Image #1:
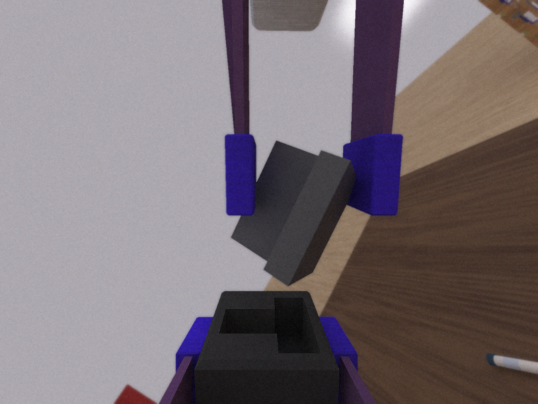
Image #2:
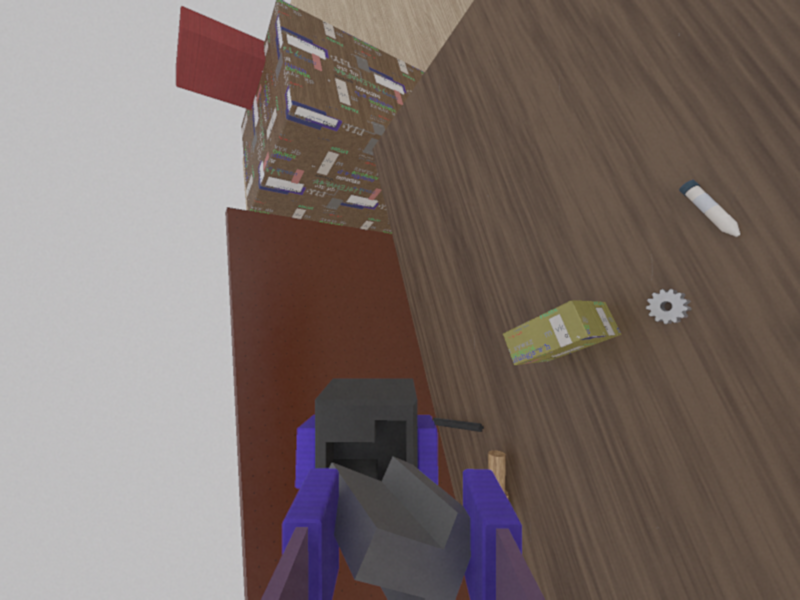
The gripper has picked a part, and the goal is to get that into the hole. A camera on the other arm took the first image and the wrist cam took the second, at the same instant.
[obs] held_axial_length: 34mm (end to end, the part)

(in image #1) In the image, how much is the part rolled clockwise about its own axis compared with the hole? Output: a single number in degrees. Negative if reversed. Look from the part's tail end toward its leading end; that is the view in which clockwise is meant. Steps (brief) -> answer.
Across its leading end, its midline runs from (238, 237) to (302, 278)
Matched to the hole, that would run from (232, 240) to (303, 272)
So it's rolled about 29° clockwise
Final answer: 29
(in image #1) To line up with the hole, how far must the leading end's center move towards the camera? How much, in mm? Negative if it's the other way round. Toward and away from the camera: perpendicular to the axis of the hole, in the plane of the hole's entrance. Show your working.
Image #1: leading end at (268, 256), hole at (266, 320)
Image #2: leading end at (361, 492), hole at (366, 460)
Let g be the gap along the axis, d the offset away from image #1's camera, and s the offset to the right in image #1
s ≈ 0.5 mm
In image #1 it looks 18.0 mm out along the axis: 0.84 g + 0.55 d = 18.0
In image #2 it looks 8.5 mm out along the axis: 0.41 g - 0.9 d - 0.16 s = 8.5
Solving: g = 21.3 mm, d = 0.2 mm
Final answer: 0.2
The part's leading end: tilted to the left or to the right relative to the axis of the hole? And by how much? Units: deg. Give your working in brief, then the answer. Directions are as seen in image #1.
Leading end at (268, 256)
30 mm back along its center line: (310, 169)
If it were straight, that would be at (268, 159)
The difference has a component of 42.2 px to the right
At about 3.3 px/mm, that's 42.2 / 3.3 = 12.8 mm
Its tail end leans asin(12.8 / 30) = 25° that way, so its leading end points to the left
Final answer: Left, 25°
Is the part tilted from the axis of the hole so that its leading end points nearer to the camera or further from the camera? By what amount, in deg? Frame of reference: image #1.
Nearer, 3°
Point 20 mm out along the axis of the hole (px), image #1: (266, 260)
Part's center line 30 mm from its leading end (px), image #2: (408, 556)
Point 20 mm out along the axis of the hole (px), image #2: (360, 491)
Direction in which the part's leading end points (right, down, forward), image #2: [-0.41, 0.04, 0.91]
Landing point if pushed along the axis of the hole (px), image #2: (367, 460)
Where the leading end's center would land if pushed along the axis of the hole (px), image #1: (267, 319)
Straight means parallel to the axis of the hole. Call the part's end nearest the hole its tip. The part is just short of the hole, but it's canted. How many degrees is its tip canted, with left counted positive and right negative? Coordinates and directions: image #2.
+24°
